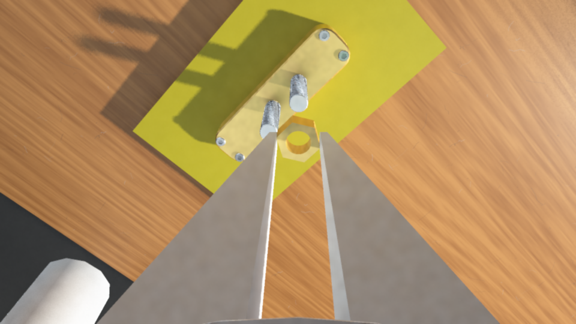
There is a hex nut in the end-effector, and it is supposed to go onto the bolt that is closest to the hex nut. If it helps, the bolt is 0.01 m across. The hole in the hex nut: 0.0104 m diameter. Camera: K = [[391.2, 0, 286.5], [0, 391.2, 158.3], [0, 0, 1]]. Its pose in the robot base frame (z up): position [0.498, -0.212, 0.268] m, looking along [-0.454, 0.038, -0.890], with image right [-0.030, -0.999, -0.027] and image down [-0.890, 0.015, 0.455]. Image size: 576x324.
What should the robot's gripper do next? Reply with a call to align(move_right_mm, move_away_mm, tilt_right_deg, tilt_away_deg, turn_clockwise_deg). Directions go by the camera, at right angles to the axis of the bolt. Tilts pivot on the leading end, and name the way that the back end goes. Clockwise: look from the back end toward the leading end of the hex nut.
align(0.0, -0.1, 0, 0, 0)
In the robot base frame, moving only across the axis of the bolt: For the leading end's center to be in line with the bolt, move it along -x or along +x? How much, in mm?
0 mm
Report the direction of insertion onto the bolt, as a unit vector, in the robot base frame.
[0.00, 0.00, -1.00]
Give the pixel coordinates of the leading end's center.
(298, 134)
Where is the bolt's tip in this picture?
(298, 103)
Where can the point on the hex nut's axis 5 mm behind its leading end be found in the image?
(298, 139)
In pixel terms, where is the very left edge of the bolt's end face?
(289, 103)
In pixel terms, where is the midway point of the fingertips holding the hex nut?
(298, 137)
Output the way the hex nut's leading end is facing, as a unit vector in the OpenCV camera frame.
[0.03, -0.45, 0.89]
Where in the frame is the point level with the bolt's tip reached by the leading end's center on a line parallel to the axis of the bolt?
(298, 103)
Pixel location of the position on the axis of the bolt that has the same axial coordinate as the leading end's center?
(298, 134)
